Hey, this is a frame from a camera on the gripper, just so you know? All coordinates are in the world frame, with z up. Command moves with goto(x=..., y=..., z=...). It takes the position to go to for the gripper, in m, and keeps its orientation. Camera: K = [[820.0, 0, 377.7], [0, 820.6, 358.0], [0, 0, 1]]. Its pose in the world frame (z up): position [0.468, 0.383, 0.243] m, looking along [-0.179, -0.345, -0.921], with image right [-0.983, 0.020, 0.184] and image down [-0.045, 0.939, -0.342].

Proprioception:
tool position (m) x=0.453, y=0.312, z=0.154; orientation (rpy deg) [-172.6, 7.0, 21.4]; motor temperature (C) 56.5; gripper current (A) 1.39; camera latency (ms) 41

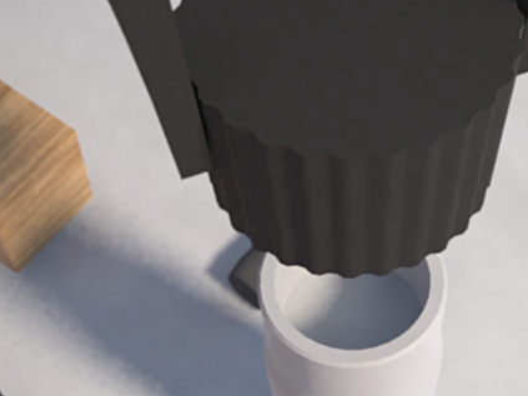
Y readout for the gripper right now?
0.312 m
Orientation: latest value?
[-172.6, 7.0, 21.4]
